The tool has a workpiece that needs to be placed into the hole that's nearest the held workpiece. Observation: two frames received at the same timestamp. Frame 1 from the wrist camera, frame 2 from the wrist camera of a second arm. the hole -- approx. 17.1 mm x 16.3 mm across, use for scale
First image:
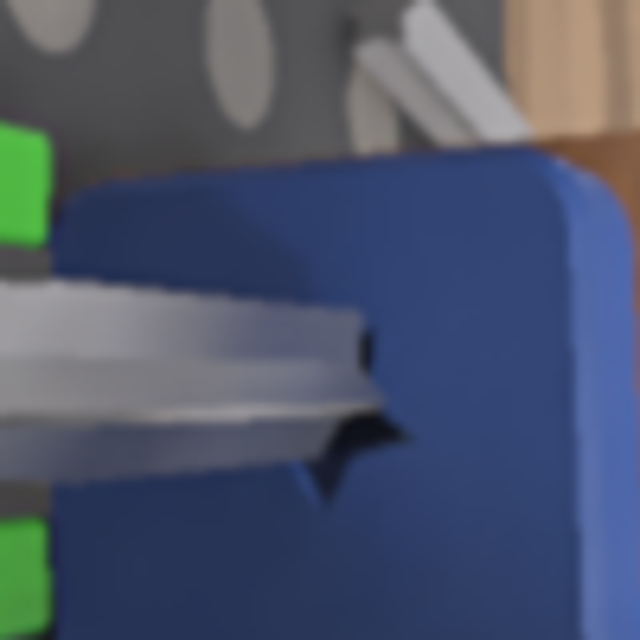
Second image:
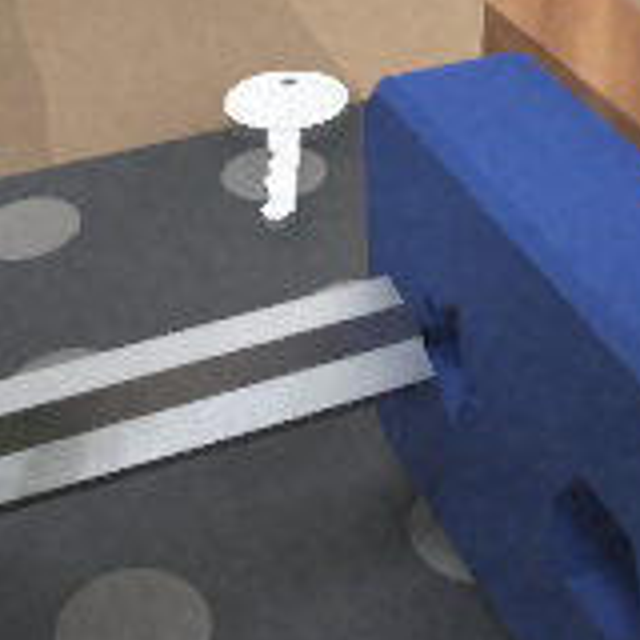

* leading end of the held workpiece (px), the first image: (318, 377)
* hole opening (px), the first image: (318, 412)
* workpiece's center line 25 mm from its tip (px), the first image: (197, 377)
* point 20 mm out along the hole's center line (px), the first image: (227, 415)
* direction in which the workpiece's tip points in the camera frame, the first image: [0.35, 0.00, 0.94]
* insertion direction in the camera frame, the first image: [0.35, 0.00, 0.94]
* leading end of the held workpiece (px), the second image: (407, 335)
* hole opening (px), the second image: (442, 353)
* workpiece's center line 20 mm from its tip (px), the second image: (244, 382)
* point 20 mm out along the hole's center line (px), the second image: (280, 401)
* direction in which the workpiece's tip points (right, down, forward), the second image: [0.90, -0.25, 0.35]
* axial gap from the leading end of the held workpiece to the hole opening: 3.0 mm
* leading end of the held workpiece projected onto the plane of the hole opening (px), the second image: (431, 328)
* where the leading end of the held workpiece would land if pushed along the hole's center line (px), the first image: (330, 377)

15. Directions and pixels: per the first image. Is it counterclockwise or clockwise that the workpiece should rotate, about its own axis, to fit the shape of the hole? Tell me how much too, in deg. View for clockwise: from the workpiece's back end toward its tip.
counterclockwise, 2°

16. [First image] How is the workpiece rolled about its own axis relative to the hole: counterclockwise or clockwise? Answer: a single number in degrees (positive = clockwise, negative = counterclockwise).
2

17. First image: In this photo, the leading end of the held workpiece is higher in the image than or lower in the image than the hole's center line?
higher

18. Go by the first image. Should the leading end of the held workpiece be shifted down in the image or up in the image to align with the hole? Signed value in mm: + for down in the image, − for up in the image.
3.3

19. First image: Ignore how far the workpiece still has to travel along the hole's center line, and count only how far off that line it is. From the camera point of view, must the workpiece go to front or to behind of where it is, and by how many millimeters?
To behind, 1.3 mm

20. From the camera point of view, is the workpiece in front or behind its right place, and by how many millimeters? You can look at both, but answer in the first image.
In front, 1.3 mm

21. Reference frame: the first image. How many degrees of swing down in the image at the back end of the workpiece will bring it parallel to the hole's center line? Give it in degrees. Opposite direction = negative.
0
